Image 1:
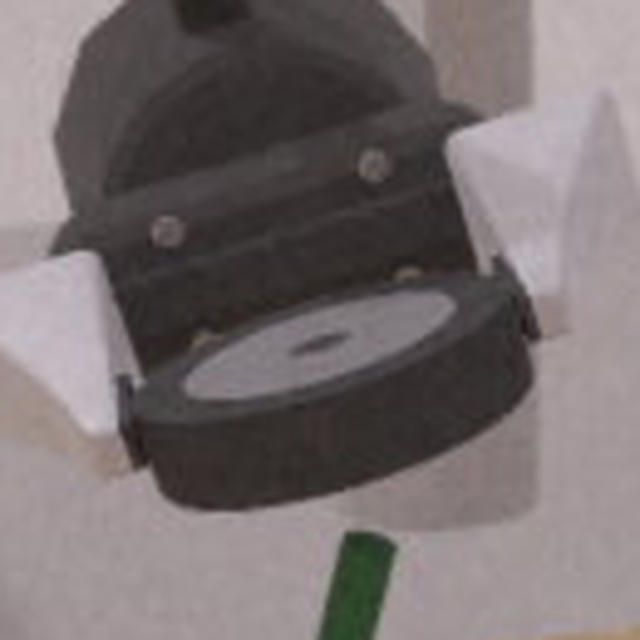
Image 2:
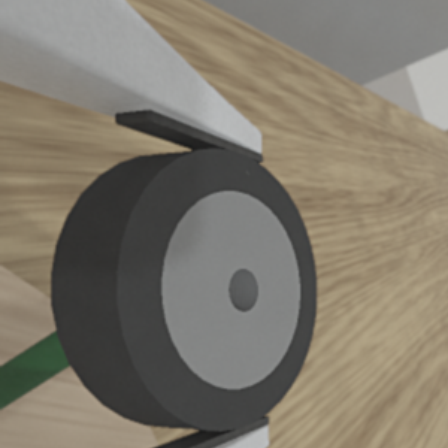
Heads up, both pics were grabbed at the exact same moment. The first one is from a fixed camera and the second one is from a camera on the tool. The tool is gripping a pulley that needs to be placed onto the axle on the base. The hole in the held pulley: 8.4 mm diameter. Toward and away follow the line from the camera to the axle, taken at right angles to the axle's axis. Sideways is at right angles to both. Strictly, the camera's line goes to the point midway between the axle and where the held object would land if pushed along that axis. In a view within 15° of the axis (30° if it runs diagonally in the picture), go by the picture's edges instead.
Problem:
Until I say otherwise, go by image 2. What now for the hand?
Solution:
Tilt the pulley's back end 24° up in the image and 19° away from the camera, pivoting on its leading end. Move the pulley 0.004 m up in the image and 0.006 m away from the camera. Then slide it straight on.
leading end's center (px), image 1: (348, 433)
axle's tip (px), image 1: (370, 541)
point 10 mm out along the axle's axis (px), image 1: (387, 474)
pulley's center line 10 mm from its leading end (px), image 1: (325, 364)
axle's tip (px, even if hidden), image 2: (139, 299)
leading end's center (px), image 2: (188, 291)
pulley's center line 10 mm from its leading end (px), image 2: (231, 290)
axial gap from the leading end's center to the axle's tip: 0.013 m
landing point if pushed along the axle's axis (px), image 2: (135, 324)
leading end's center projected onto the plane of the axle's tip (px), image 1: (325, 521)

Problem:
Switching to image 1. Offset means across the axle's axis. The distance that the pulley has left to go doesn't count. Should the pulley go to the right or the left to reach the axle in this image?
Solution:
The right

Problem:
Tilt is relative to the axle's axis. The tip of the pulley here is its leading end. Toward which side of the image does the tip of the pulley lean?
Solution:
Right
